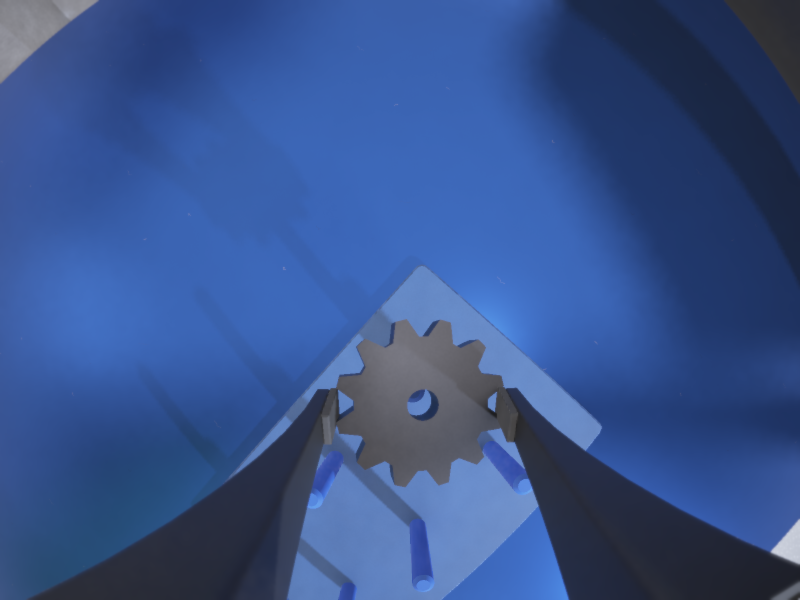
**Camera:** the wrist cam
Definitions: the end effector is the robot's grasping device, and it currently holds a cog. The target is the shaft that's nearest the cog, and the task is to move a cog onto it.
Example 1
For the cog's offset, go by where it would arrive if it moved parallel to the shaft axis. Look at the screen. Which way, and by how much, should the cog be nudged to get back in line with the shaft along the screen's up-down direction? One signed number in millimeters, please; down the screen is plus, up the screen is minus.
-2 mm
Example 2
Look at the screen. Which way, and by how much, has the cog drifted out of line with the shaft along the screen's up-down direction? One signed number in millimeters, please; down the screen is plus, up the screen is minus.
+2 mm
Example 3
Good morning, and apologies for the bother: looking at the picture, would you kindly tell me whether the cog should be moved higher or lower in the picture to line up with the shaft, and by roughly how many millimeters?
Higher, by 2 mm
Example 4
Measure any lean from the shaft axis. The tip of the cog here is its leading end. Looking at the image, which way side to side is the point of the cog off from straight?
Left
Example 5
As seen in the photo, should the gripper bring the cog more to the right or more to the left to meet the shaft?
It should bring it more to the left.
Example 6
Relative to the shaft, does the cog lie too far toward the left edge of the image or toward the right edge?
It lies too far toward the right edge.
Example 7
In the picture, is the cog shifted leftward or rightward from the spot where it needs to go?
It's shifted rightward.
